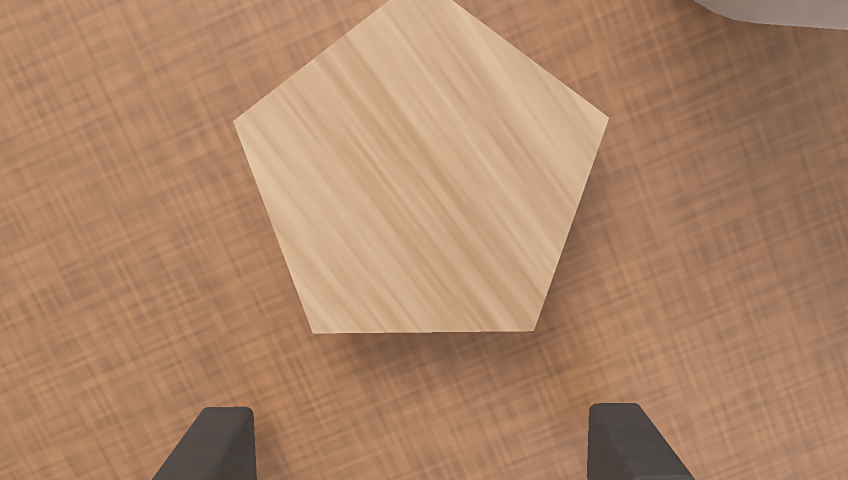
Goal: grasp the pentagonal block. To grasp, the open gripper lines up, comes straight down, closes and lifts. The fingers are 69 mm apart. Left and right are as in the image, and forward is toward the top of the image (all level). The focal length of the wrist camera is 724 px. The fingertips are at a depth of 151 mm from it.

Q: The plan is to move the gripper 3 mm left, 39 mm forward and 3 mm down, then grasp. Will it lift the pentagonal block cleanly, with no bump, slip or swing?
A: Yes.

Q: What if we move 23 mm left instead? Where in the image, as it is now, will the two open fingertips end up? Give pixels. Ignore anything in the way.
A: (146, 446) and (478, 443)
